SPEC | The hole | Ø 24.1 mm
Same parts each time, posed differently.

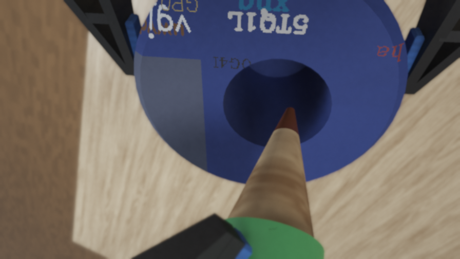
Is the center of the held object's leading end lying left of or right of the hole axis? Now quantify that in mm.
right, 3.1 mm

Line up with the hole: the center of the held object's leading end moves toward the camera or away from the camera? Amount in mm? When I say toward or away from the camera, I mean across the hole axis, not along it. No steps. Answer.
away, 1.6 mm

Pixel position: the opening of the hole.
(276, 107)

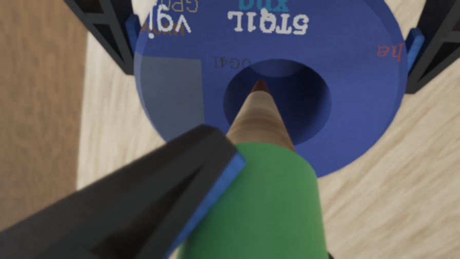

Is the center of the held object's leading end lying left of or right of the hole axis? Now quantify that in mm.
left, 3.6 mm

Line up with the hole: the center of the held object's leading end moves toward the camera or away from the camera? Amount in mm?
away, 6.4 mm

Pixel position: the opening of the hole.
(276, 107)

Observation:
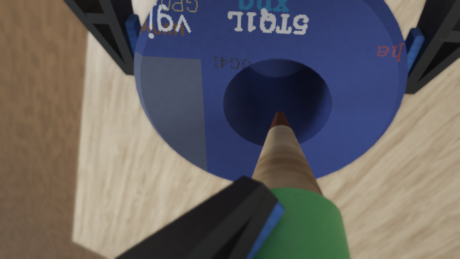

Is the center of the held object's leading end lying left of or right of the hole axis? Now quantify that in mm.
right, 0.9 mm

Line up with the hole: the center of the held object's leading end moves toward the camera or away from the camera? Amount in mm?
toward, 1.6 mm

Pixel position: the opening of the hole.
(276, 107)

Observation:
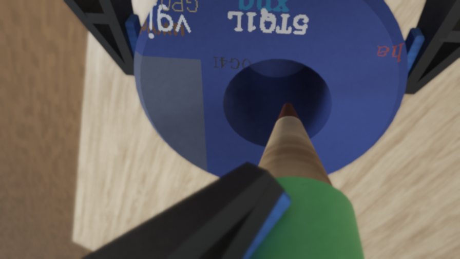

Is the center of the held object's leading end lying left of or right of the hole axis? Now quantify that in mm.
right, 2.6 mm

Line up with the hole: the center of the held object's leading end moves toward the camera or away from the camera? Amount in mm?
away, 1.7 mm

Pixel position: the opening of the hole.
(276, 107)
